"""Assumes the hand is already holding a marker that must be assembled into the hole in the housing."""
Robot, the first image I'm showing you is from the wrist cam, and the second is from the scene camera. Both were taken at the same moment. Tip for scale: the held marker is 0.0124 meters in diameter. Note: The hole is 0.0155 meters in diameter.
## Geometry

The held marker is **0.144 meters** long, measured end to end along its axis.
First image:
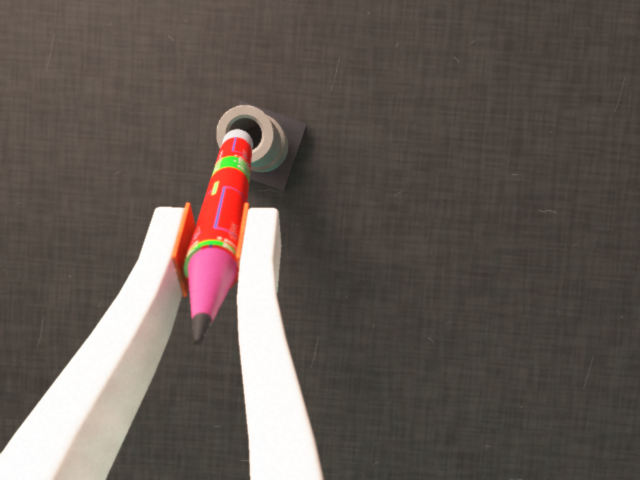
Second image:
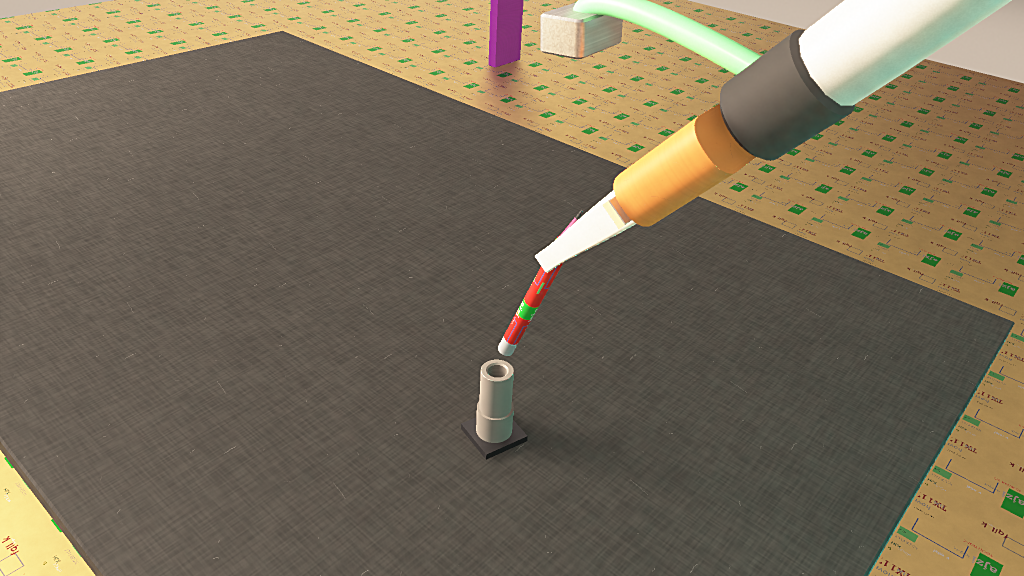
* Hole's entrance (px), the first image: (244, 134)
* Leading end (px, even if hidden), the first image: (238, 143)
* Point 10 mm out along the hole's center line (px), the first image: (241, 132)
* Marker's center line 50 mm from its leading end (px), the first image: (230, 180)
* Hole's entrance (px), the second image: (497, 370)
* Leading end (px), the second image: (504, 350)
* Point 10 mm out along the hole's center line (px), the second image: (497, 360)
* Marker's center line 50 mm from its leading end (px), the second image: (529, 307)
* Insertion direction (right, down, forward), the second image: [-0.05, 0.82, 0.57]
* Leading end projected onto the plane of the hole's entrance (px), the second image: (503, 373)
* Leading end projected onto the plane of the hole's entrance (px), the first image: (246, 147)
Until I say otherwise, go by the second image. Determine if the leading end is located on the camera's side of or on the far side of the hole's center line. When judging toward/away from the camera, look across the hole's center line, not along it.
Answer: Camera's side
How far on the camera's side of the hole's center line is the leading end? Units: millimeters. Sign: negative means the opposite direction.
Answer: 3.2
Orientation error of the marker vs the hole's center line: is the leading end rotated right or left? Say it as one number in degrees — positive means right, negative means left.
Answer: -18
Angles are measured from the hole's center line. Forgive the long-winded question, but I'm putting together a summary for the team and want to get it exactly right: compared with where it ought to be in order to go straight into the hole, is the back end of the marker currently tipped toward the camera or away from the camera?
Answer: Toward
